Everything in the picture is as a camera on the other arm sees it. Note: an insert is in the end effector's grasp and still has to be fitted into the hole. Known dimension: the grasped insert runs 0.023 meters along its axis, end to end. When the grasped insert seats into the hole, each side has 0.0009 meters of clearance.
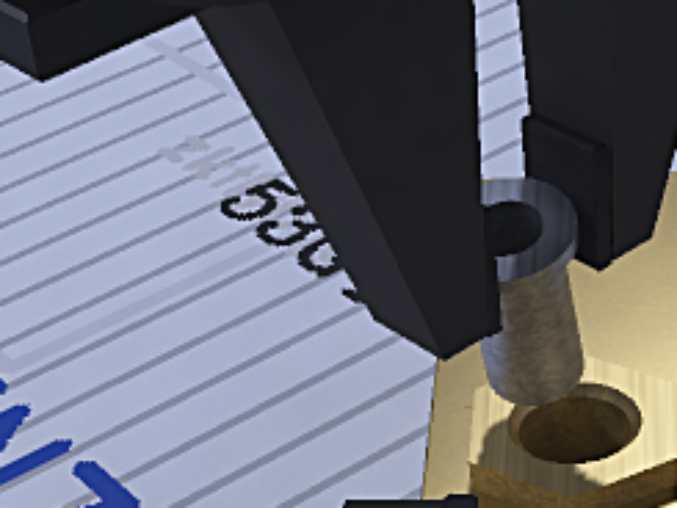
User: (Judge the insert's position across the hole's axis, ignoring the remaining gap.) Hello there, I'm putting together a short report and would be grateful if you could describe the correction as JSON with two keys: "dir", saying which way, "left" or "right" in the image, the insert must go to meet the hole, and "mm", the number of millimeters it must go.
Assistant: {"dir": "right", "mm": 4.0}
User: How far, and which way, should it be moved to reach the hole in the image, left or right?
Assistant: 4.0 mm right
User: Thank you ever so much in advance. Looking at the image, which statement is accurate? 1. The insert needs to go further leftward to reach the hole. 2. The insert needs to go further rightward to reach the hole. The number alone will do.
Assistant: 2
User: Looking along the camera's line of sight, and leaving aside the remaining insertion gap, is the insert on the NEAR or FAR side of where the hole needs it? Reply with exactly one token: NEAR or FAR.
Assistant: FAR
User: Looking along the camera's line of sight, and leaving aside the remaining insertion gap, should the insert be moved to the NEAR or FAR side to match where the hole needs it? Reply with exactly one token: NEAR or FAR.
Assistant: NEAR
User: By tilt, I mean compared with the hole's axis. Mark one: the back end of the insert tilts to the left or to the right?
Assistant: left
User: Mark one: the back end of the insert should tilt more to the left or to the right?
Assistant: right
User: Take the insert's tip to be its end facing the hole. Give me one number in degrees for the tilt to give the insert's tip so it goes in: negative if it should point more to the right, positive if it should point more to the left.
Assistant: +5.0°
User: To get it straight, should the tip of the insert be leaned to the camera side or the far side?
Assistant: Lean it 13.6° to the camera side.
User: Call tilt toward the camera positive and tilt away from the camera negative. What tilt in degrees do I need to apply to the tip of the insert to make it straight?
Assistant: +13.6°
